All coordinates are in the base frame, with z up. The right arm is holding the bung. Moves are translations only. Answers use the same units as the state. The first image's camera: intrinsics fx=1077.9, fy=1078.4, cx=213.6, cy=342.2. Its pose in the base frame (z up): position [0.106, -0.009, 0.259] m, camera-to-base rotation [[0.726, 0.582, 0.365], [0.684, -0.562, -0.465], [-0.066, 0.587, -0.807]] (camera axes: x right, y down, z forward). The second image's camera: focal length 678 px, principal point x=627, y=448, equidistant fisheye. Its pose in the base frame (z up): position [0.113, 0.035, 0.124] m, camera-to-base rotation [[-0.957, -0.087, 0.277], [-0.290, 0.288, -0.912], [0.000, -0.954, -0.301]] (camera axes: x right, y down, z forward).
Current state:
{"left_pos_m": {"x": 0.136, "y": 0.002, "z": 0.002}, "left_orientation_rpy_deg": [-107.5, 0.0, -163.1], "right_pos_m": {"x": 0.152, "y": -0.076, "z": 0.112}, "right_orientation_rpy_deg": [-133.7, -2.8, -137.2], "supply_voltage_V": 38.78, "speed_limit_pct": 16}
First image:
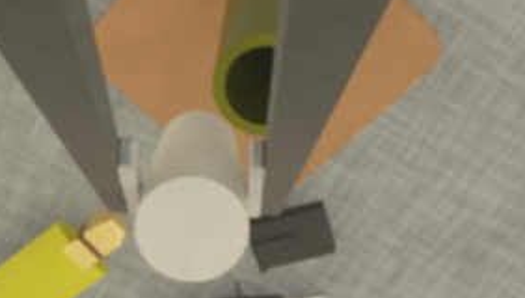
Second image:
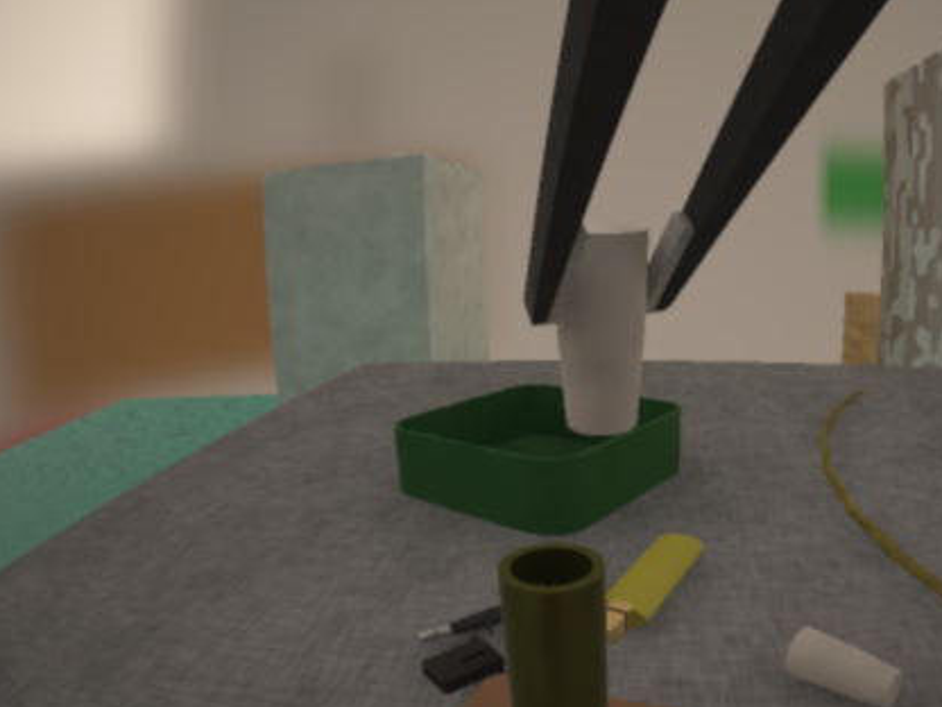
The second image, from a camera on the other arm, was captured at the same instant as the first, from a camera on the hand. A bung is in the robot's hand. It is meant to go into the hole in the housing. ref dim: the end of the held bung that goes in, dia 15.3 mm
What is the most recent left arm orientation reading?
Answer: [-107.5, 0.0, -163.1]
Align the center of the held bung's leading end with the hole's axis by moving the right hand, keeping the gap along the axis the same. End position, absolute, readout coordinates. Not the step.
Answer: {"x": 0.160, "y": -0.069, "z": 0.112}
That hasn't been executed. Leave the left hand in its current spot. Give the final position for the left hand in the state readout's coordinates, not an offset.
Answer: {"x": 0.136, "y": 0.002, "z": 0.002}
